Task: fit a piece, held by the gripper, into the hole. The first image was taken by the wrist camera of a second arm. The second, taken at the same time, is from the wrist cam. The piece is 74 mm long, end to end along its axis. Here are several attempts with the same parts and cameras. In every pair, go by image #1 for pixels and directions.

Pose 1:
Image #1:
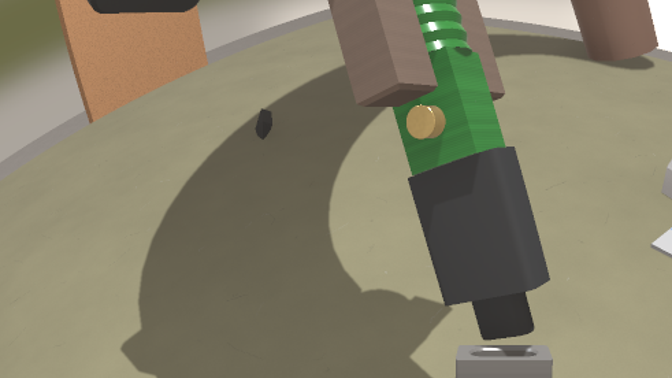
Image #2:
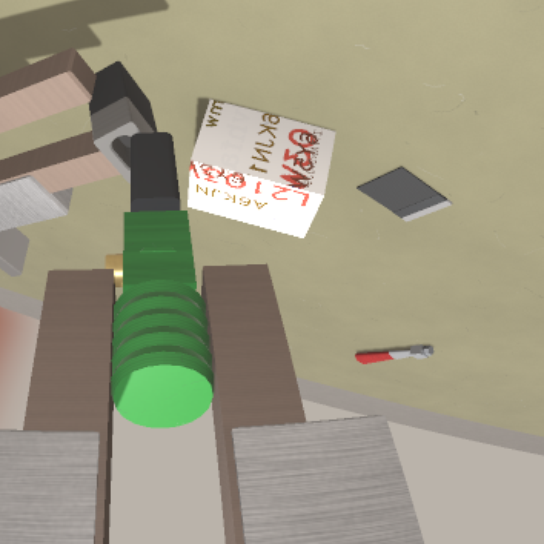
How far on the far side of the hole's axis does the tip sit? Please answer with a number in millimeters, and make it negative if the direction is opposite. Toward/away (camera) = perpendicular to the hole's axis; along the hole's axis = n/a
+4.9

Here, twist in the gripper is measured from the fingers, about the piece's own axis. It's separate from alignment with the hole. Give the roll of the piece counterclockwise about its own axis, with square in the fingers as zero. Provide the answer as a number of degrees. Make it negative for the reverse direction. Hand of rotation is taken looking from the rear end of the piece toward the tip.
0

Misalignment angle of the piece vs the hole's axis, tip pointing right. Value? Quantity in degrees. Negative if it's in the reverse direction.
+15
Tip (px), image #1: (508, 334)

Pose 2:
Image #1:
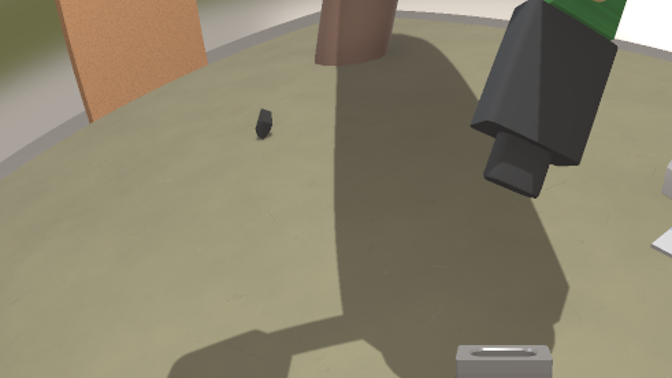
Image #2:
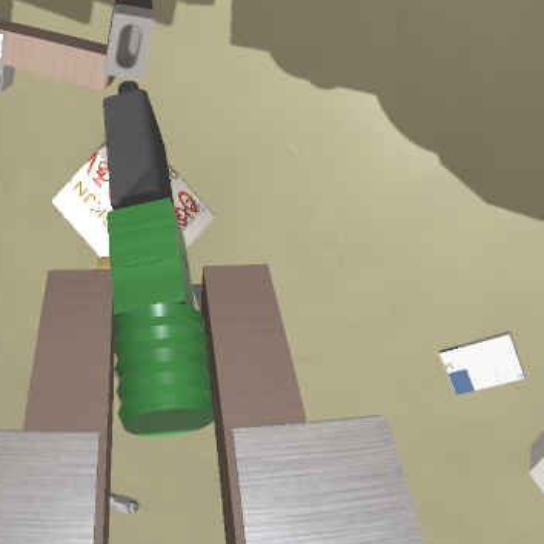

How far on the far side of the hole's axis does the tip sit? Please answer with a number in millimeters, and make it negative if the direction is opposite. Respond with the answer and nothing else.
+1.0

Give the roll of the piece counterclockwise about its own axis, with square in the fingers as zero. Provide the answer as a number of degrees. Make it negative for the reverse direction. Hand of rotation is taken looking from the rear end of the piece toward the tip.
+13

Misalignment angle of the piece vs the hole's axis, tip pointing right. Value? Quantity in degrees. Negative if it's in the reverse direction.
-18
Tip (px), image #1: (510, 187)

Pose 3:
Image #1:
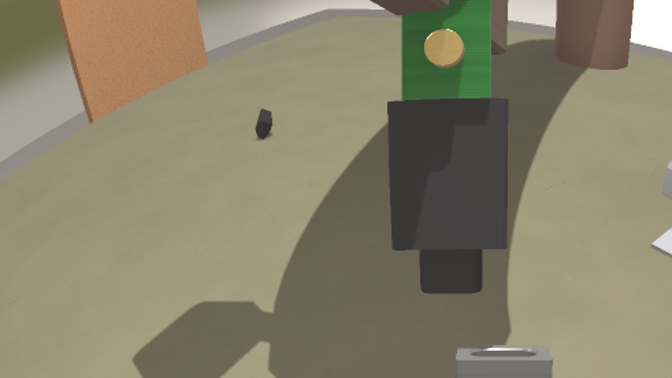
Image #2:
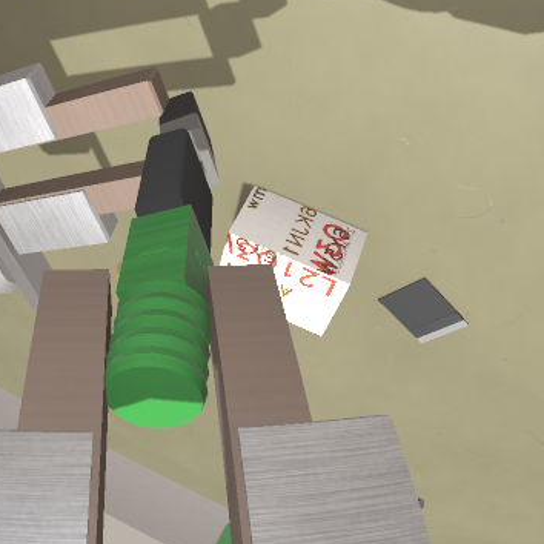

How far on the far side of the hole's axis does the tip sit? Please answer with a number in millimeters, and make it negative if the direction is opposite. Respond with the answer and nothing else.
+1.0

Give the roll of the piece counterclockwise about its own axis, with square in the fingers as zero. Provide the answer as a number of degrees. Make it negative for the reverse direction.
+19

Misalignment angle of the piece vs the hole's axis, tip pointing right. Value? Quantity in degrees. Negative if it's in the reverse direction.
0
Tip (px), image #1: (451, 290)

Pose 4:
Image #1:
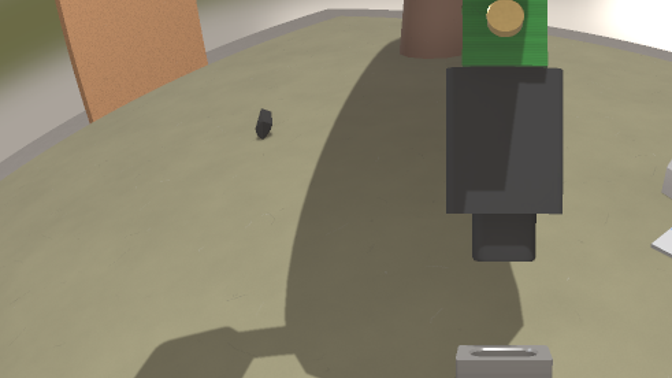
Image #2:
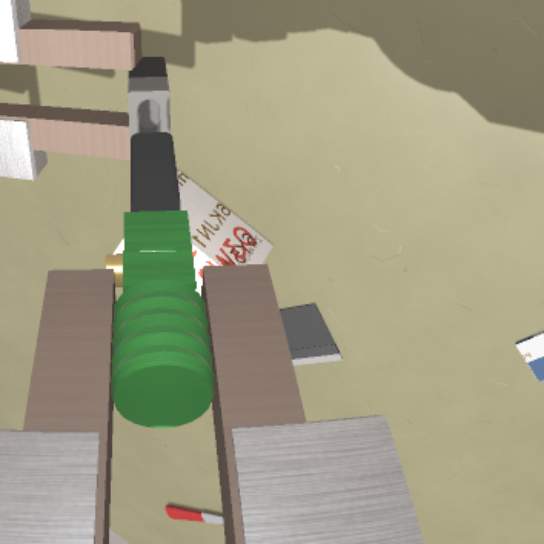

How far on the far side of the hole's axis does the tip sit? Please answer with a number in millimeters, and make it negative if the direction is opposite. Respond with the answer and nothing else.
0.0

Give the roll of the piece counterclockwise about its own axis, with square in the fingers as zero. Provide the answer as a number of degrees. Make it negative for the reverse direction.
0

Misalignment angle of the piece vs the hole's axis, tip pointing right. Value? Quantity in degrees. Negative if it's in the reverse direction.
0
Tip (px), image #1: (504, 260)

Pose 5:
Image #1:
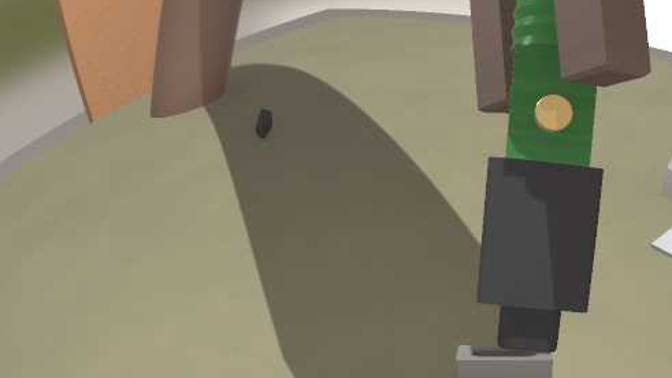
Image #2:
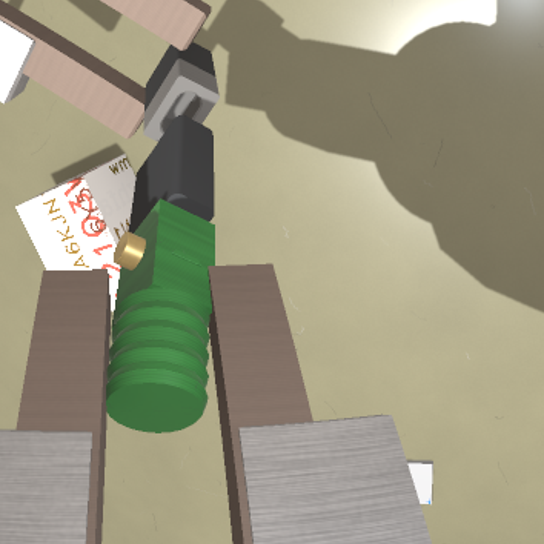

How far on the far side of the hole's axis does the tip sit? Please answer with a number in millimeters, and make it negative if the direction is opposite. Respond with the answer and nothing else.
+1.2

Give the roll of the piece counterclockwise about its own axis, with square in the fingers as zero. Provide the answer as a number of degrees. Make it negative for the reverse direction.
-30

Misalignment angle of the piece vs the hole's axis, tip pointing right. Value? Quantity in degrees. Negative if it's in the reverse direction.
-5
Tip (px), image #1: (526, 347)

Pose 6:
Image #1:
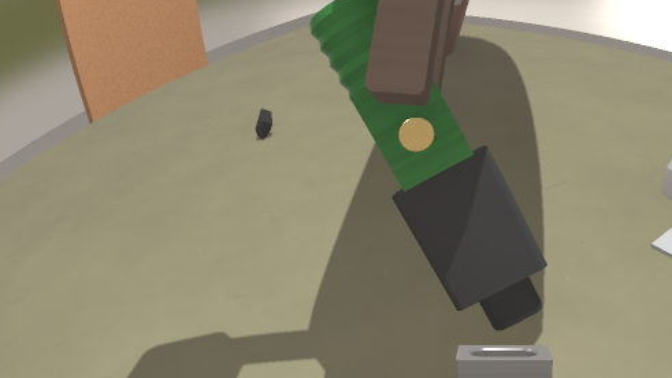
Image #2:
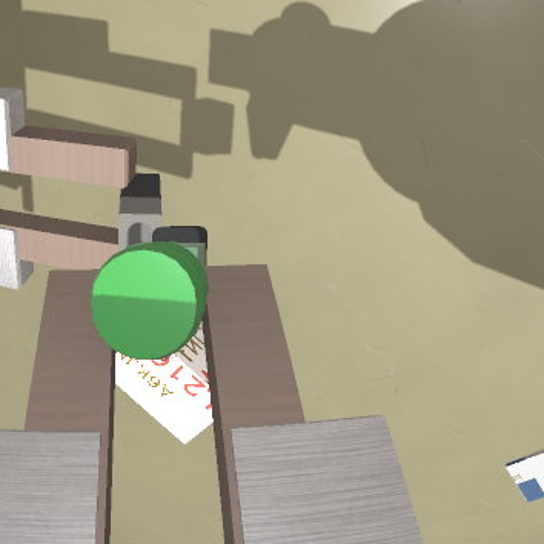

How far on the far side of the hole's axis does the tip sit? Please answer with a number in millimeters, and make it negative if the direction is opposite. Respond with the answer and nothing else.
+13.2

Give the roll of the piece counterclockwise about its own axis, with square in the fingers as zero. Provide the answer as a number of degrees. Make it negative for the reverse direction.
-3

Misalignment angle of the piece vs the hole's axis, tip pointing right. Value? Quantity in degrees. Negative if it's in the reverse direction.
+27
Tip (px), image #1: (518, 317)
